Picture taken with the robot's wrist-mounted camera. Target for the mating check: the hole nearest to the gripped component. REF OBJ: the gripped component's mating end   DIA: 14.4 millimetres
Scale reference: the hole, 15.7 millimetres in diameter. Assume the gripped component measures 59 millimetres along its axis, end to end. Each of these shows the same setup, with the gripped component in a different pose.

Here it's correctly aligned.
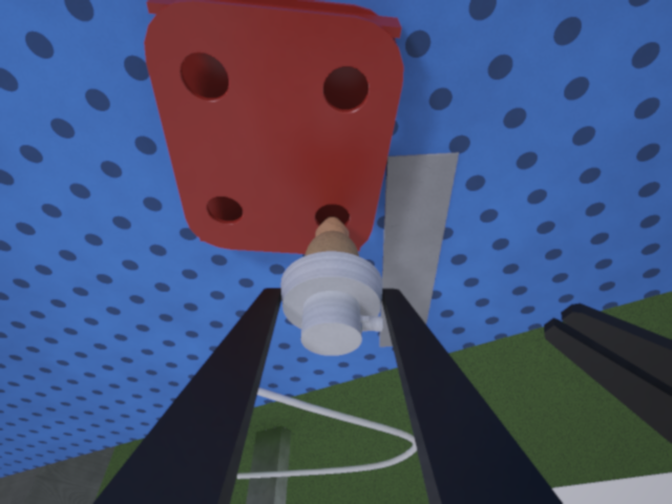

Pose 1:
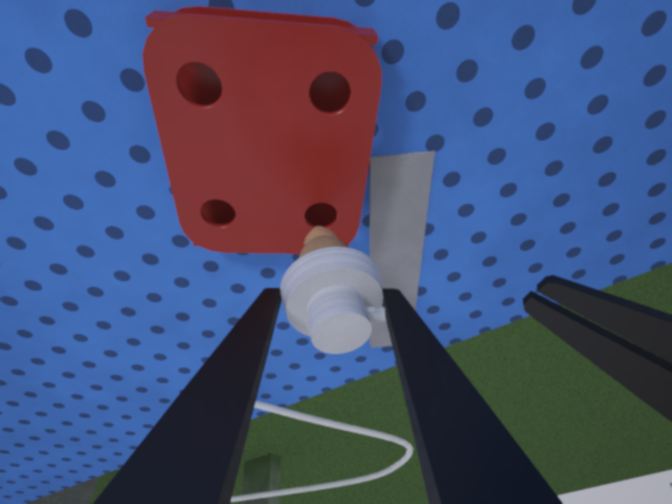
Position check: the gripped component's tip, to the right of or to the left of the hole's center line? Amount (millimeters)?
1.7 mm left
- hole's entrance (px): (321, 216)
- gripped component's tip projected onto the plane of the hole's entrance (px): (317, 216)

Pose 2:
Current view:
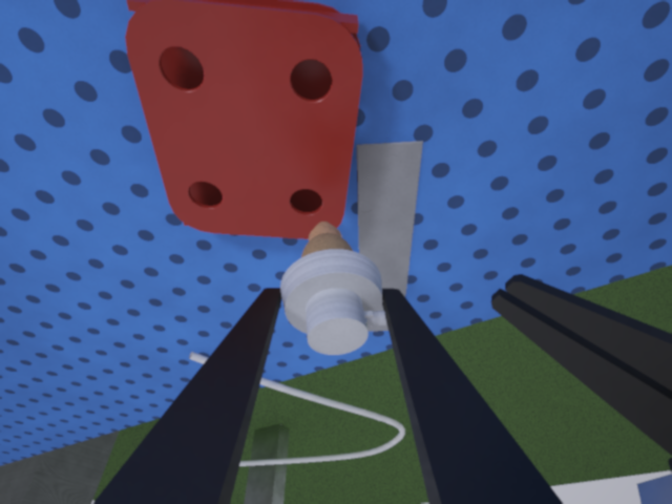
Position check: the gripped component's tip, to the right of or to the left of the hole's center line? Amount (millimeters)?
8.7 mm right
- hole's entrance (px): (306, 202)
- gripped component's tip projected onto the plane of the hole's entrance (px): (324, 202)

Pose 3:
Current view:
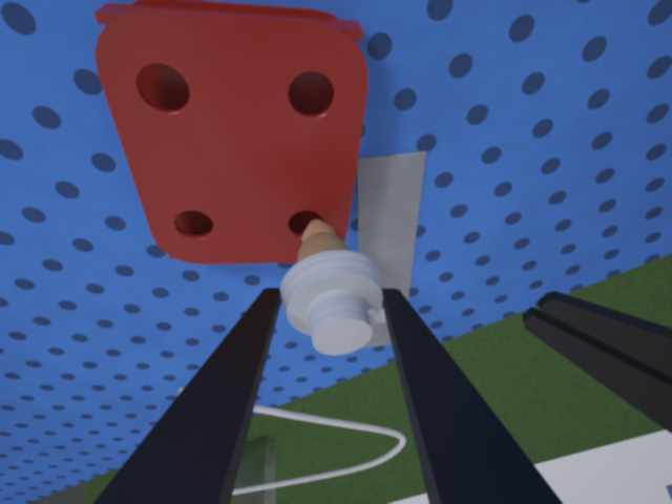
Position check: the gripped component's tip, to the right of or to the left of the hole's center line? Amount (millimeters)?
4.3 mm right
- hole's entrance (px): (306, 224)
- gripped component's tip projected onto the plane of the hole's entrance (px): (315, 224)

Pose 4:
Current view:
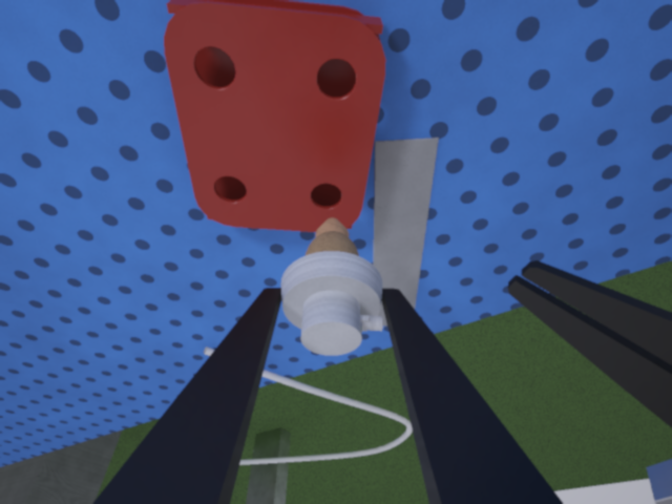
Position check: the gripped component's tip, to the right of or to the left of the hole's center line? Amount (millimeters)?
3.1 mm right
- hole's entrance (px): (326, 196)
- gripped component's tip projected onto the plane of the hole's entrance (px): (332, 189)

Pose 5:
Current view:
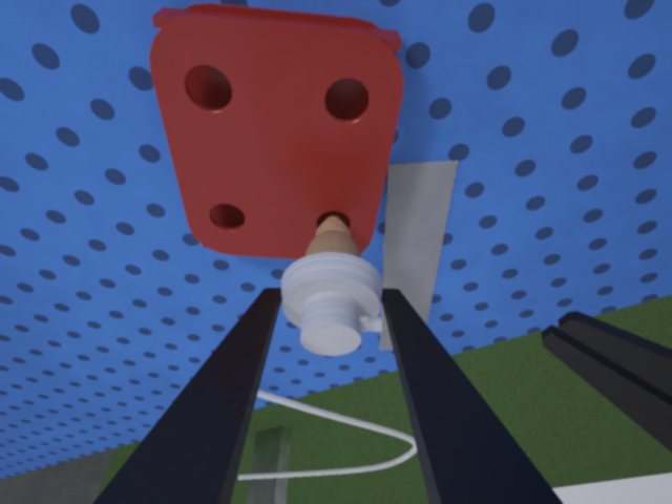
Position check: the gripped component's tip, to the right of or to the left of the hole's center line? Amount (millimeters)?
0.1 mm left
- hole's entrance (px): (333, 224)
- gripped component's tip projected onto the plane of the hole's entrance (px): (333, 217)

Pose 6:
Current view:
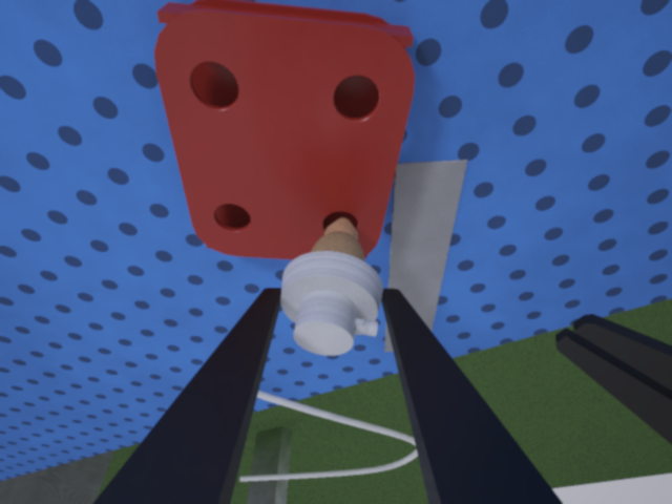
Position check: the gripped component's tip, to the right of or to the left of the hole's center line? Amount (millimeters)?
1.5 mm right
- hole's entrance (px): (340, 225)
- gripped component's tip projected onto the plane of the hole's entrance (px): (343, 222)

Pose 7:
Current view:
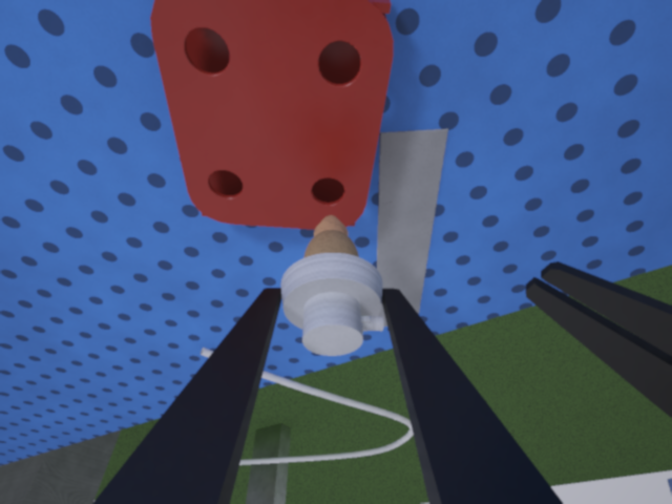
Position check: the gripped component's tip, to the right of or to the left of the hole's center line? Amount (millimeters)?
1.4 mm right
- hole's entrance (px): (328, 192)
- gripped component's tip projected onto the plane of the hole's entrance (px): (331, 195)
